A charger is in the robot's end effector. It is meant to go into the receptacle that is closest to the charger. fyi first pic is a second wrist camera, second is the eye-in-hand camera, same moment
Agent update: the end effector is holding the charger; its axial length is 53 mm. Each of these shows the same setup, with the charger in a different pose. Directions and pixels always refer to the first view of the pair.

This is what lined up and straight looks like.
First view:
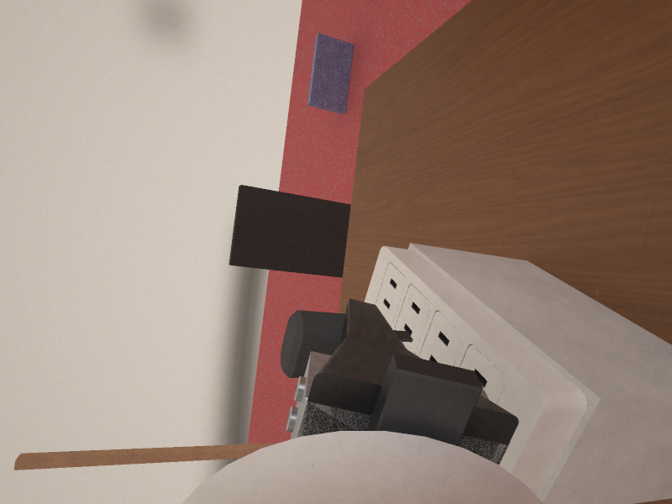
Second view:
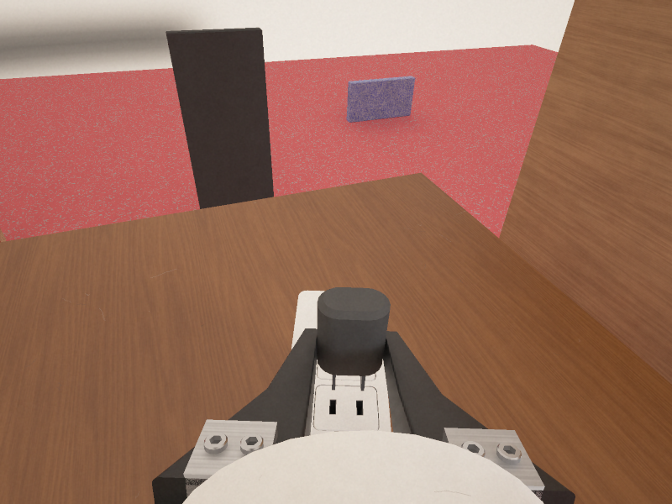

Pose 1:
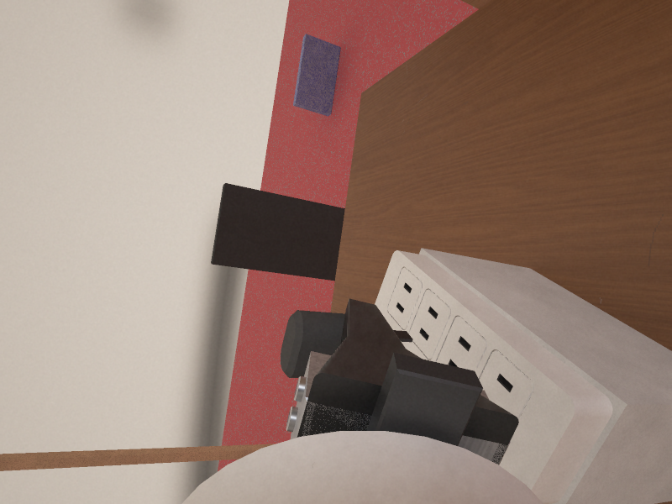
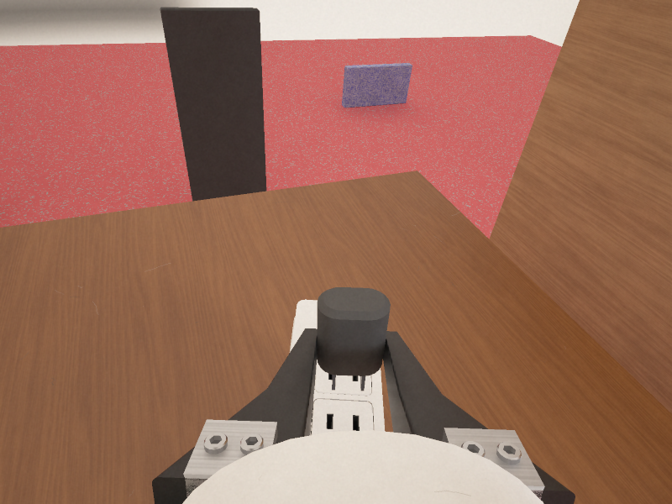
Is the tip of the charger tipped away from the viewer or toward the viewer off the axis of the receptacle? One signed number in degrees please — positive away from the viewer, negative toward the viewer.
-3
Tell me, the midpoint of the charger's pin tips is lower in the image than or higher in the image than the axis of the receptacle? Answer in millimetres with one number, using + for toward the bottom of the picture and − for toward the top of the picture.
-1
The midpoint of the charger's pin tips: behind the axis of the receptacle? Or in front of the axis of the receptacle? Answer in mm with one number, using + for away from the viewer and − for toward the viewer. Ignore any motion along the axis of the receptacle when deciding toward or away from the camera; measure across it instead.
2
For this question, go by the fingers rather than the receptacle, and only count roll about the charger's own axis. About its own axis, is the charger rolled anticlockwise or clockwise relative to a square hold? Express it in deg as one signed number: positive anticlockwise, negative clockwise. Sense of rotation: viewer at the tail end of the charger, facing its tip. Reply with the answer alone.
0
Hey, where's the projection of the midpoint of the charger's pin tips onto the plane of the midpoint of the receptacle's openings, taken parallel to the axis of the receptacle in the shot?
[456, 352]
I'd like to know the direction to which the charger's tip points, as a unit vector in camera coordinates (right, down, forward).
[0.92, 0.12, 0.36]

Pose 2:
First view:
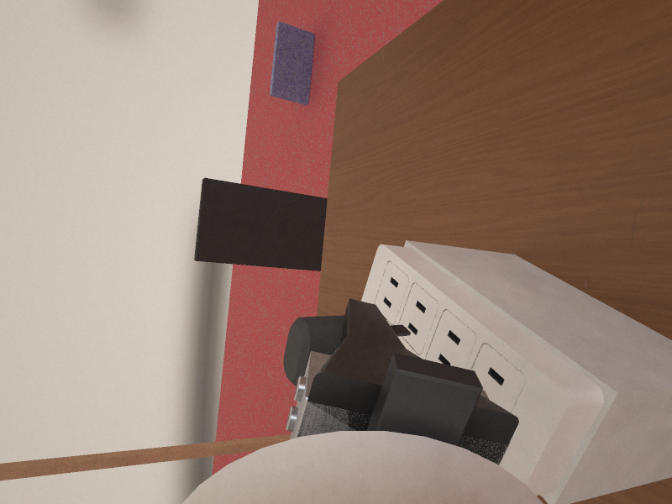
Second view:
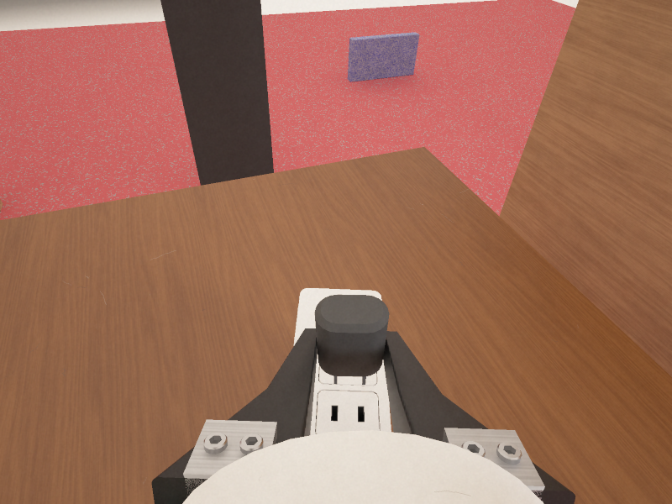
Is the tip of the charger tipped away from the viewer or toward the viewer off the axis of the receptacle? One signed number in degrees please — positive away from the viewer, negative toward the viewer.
2
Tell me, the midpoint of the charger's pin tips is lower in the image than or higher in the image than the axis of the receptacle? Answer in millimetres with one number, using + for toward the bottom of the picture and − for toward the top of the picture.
-3
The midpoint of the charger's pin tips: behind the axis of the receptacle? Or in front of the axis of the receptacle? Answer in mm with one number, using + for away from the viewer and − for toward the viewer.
5
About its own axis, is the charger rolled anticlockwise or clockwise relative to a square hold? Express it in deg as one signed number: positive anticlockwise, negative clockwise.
0
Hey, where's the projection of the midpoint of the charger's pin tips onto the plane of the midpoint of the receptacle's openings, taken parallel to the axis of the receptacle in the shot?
[440, 342]
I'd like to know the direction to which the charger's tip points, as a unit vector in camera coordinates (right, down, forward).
[0.87, 0.03, 0.49]

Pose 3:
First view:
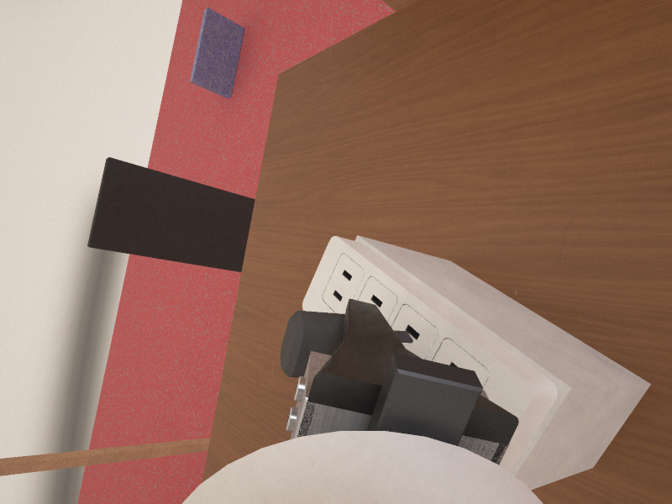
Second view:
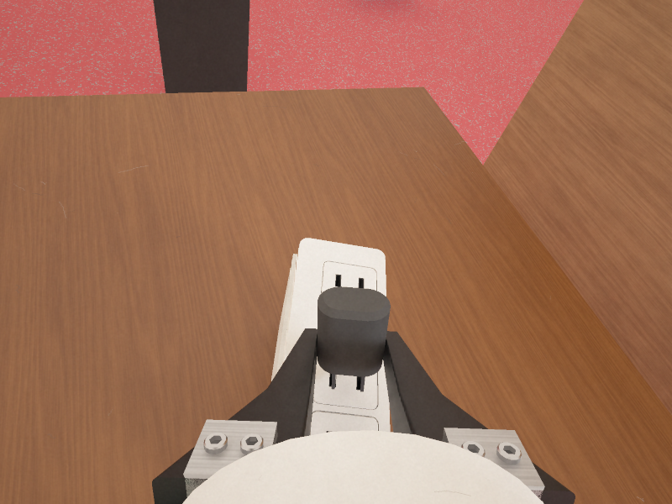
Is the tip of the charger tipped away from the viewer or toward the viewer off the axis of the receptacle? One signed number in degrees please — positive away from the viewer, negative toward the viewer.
-18
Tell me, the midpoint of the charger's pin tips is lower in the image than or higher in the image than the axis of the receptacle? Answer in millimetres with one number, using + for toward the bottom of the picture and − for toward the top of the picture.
2
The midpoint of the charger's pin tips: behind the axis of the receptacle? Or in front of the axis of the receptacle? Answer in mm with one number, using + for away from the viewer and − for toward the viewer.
-3
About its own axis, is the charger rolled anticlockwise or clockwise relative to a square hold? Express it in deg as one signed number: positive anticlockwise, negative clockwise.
-4
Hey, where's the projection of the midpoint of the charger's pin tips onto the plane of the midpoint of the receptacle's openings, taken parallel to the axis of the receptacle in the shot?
[411, 349]
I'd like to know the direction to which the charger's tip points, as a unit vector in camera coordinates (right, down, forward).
[0.92, 0.12, 0.36]

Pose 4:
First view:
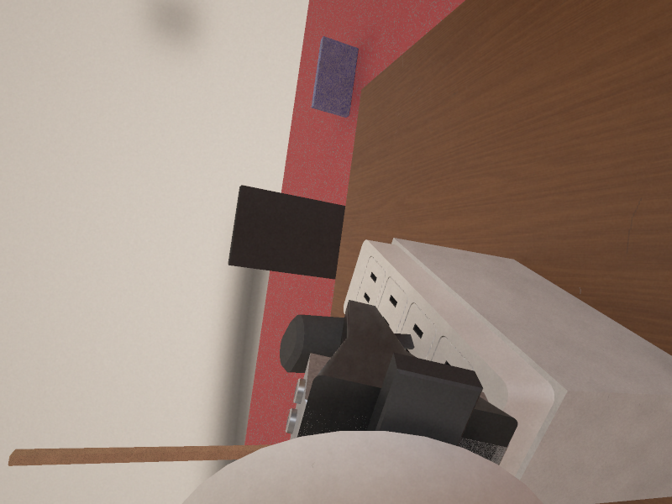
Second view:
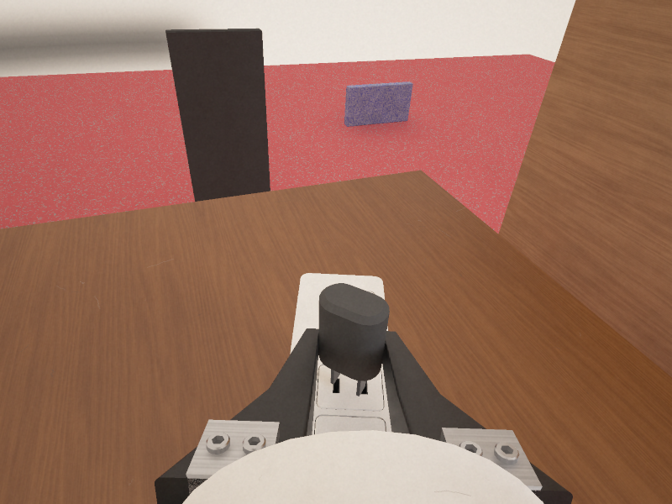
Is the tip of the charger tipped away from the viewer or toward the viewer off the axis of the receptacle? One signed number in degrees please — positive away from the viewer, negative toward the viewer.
0
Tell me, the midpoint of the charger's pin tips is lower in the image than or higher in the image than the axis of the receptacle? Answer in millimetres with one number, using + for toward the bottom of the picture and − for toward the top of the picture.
3
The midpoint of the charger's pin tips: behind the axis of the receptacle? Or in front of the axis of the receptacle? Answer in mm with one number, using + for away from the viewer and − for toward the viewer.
-2
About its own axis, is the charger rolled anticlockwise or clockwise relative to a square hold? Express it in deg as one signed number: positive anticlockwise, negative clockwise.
-27
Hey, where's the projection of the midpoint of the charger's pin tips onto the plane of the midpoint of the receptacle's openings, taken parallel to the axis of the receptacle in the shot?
[415, 349]
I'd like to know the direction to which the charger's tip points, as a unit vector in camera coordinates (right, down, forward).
[0.92, 0.12, 0.36]

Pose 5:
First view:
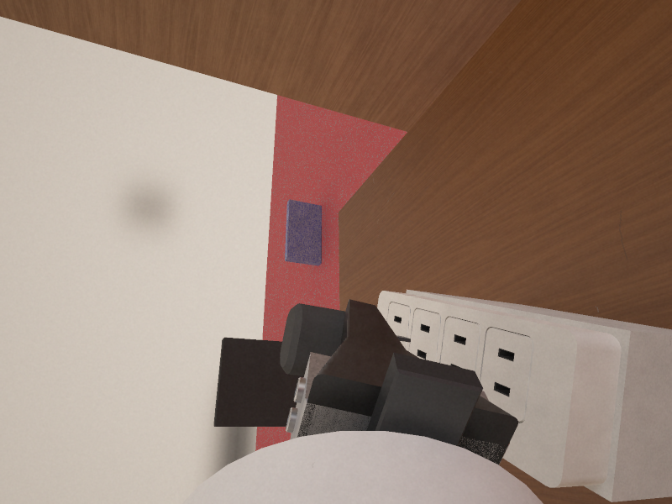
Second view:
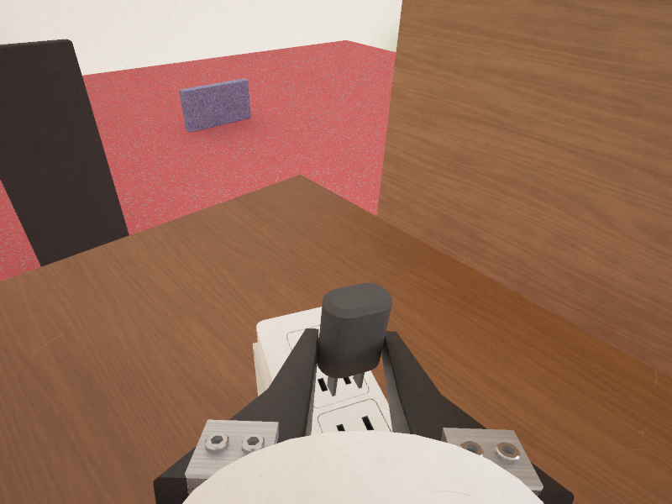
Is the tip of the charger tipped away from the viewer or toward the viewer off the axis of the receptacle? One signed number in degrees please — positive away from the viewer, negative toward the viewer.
-1
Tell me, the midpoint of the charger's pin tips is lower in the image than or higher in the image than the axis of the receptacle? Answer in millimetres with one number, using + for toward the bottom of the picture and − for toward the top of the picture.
1
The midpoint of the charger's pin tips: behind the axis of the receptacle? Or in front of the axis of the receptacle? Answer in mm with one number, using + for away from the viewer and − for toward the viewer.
9
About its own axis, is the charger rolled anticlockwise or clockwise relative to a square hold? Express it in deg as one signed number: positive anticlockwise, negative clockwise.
24
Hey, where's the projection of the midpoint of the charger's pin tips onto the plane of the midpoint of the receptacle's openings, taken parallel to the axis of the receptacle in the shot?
[444, 357]
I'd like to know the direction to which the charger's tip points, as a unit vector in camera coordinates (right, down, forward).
[0.92, 0.20, 0.33]
